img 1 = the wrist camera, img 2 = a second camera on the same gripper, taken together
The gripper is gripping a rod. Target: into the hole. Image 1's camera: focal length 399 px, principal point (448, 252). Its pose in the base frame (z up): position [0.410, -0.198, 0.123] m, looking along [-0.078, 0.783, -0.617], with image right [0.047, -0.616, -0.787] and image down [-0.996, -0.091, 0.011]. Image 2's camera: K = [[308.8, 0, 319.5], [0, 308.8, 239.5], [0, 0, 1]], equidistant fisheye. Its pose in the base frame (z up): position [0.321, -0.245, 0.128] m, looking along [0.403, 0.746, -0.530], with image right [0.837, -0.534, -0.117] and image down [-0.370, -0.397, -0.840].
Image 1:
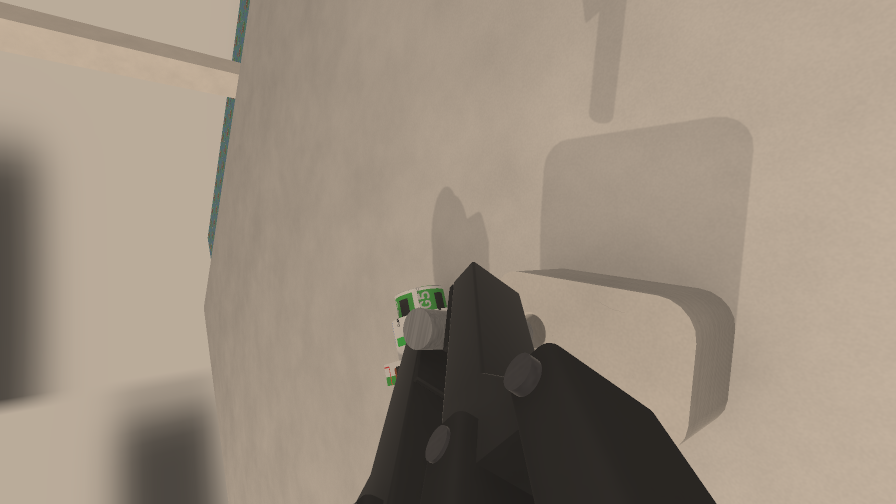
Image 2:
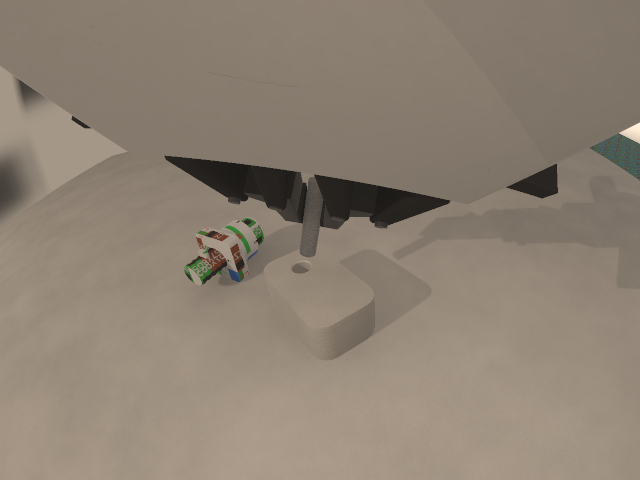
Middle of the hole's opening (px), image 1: (530, 331)
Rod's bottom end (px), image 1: (519, 333)
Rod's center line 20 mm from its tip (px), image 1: (477, 331)
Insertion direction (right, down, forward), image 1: [0.79, -0.01, 0.62]
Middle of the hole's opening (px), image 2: (301, 266)
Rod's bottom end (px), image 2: (307, 252)
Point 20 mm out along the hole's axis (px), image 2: (295, 236)
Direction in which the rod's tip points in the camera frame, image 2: [-0.13, 0.83, 0.55]
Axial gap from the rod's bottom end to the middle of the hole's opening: 11.8 mm
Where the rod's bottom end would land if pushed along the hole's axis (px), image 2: (310, 269)
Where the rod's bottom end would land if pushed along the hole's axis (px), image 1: (546, 328)
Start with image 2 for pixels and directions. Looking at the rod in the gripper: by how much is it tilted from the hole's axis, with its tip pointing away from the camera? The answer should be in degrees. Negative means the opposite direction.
3
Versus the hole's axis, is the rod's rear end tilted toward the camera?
Yes
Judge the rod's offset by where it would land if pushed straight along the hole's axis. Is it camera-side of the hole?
Yes.
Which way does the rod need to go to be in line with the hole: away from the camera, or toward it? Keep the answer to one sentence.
It needs to go away from the camera.
